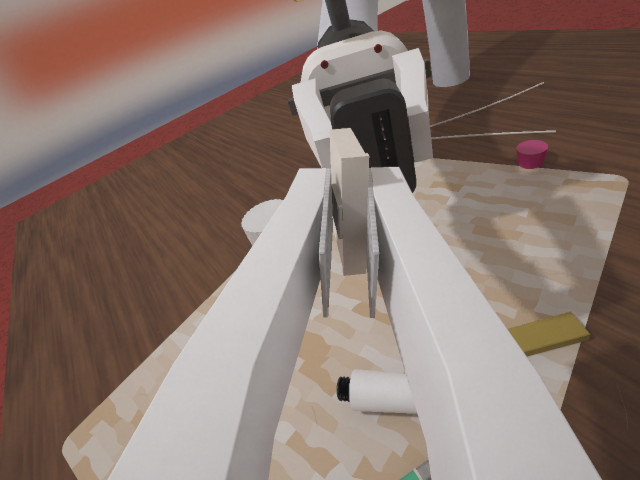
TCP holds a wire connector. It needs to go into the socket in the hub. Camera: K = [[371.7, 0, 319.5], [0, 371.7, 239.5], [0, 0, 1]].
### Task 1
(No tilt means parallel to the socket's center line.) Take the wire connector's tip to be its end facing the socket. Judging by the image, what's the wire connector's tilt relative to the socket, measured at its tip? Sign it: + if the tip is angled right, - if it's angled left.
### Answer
-7°
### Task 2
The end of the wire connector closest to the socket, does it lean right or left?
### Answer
It leans left.
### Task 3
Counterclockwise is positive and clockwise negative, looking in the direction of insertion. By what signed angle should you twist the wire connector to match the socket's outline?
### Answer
+13°
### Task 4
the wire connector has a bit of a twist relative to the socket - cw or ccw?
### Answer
cw
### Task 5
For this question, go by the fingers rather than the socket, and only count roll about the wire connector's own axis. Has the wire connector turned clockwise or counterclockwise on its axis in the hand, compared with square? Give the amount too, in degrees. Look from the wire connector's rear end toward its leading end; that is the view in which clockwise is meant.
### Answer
0°
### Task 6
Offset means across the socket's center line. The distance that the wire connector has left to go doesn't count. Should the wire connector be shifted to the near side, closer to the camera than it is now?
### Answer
No
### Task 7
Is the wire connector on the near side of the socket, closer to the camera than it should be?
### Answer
Yes
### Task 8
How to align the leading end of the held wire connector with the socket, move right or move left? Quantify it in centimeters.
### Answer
1.90 cm right
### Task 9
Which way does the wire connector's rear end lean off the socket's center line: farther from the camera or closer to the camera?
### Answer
Closer
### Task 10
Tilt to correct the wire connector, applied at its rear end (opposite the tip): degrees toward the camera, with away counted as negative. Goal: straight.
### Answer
-2°
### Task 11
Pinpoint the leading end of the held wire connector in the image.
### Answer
(341, 181)
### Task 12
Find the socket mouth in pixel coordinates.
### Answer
(387, 154)
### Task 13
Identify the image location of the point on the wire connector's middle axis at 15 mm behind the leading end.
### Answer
(348, 202)
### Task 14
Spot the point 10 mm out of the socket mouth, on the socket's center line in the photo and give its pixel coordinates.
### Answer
(391, 165)
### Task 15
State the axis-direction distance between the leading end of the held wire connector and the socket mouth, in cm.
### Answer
2.97
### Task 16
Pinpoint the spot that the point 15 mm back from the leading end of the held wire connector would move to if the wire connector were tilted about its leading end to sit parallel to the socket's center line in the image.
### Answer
(342, 204)
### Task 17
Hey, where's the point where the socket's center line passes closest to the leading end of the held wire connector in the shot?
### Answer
(399, 190)
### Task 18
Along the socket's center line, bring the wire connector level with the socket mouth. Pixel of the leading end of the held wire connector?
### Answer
(338, 147)
